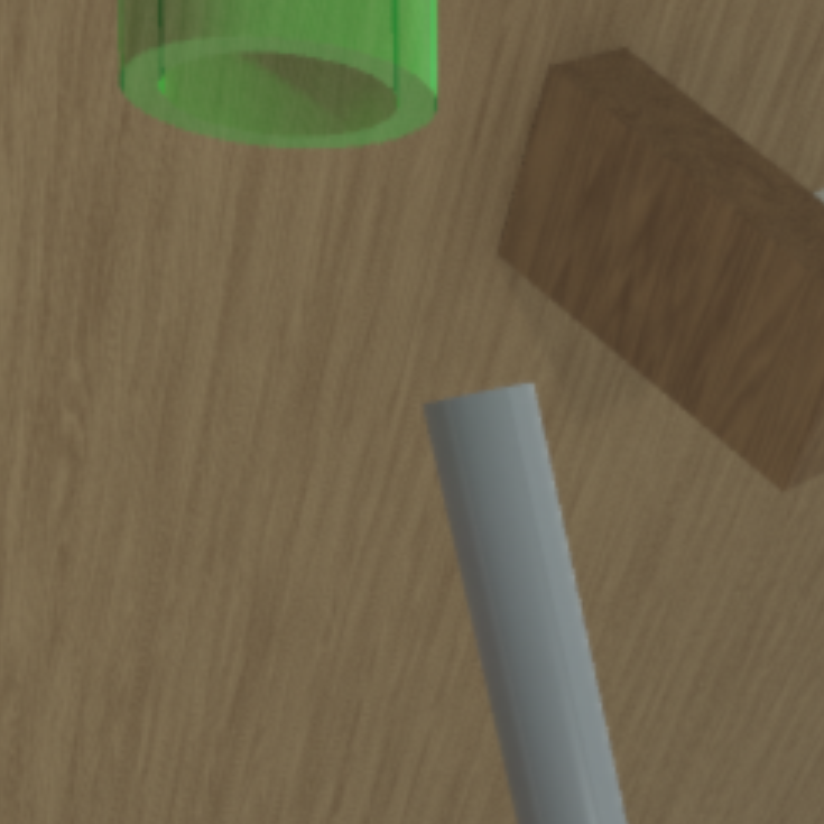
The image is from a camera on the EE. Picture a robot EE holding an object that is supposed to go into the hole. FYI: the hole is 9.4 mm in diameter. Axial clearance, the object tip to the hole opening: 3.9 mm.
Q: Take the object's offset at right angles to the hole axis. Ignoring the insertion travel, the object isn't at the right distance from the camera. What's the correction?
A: Bring it closer to the camera.
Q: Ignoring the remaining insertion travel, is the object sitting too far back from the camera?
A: Yes.
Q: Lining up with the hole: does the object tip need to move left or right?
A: left
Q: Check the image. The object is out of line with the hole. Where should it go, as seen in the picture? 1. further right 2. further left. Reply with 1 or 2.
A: 2
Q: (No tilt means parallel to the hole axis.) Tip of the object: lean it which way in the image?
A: Right
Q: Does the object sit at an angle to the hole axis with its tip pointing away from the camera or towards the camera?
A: towards
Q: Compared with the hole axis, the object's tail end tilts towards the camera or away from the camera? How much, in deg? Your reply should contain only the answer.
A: away, 10°
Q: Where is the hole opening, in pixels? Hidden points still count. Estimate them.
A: (280, 96)
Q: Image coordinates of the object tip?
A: (477, 393)
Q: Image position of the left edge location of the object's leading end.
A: (421, 404)
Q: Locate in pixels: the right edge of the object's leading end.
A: (533, 382)
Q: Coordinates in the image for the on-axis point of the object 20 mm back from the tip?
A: (551, 728)
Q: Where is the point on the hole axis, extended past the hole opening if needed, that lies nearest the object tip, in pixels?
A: (281, 194)
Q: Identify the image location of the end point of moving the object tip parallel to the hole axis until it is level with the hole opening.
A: (477, 326)
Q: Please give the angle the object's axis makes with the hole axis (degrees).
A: 16°
